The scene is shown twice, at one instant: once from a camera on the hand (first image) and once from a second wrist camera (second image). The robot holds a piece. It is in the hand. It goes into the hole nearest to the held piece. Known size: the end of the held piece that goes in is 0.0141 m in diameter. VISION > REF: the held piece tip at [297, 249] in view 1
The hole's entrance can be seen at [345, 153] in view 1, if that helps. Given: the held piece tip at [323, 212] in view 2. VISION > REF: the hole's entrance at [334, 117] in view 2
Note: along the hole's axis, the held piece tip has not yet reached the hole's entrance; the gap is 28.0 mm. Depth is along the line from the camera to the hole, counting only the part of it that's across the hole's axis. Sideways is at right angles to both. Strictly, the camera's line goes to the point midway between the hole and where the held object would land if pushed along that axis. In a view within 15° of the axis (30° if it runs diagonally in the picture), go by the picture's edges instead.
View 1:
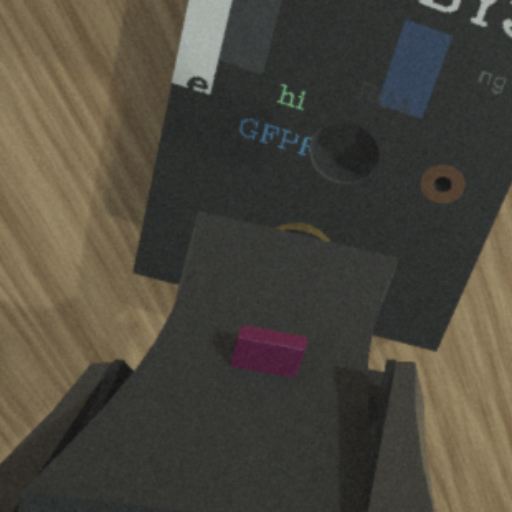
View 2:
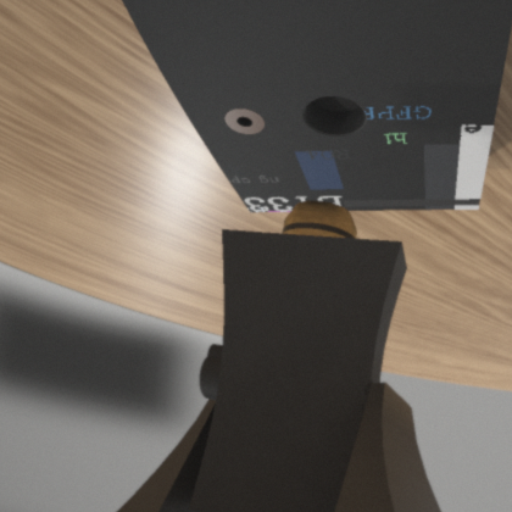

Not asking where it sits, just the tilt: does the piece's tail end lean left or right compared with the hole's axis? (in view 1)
right

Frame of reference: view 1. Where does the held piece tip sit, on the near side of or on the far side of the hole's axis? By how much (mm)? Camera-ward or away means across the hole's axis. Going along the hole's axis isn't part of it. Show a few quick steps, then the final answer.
View 1: tip at [297, 249], hole at [345, 153]
View 2: tip at [323, 212], hole at [334, 117]
Let g be the gap along the axis, d the offset away from view 1's camera, and s the offset to the right in view 1
s ≈ -1.0 mm
In view 1 it looks 19.0 mm out along the axis: 0.48 g + 0.88 d + 0.01 s = 19.0
In view 2 it looks 18.1 mm out along the axis: 0.79 g - 0.6 d + 0.1 s = 18.1
Solving: g = 27.9 mm, d = 6.4 mm
Final answer: far side, 6.4 mm

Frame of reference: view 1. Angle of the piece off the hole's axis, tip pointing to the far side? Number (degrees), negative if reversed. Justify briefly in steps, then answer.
If it were straight, the piece would be seen about 37° from end-on
It's seen about 33° from end-on
Its tail end leans 37 - 33 = 4° to the near side, so its tip points to the far side
Final answer: 4

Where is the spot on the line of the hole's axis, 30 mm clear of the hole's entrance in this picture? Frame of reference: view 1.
[312, 229]

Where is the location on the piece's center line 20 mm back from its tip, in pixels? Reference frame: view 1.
[276, 322]

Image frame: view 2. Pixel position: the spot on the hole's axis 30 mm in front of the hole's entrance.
[321, 236]

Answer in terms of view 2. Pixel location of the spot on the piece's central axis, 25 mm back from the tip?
[305, 343]

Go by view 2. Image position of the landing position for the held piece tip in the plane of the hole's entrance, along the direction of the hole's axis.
[336, 99]

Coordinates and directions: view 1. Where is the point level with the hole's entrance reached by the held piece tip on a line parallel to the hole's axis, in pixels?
[330, 175]

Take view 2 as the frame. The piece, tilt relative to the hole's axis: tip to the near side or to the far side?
near side

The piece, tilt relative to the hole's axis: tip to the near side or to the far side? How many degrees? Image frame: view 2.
near side, 5°
